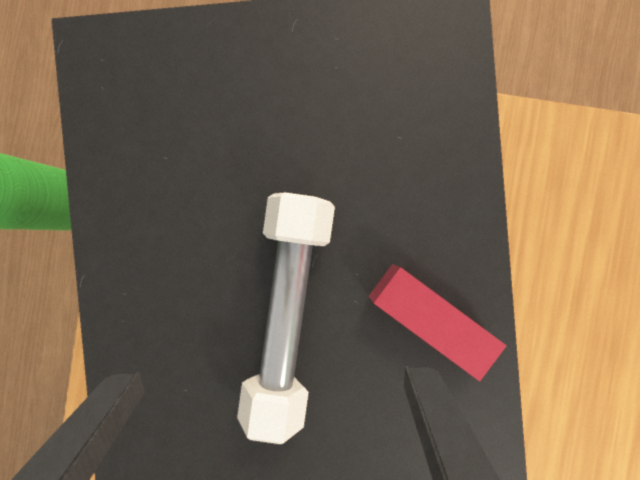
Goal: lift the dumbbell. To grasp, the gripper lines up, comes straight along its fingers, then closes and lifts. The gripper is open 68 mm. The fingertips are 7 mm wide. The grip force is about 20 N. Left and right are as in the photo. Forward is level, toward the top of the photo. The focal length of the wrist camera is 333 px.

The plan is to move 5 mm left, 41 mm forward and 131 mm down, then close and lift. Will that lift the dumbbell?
No

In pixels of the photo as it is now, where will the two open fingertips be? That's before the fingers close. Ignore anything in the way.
[243, 230] and [347, 228]

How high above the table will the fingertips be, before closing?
35 mm
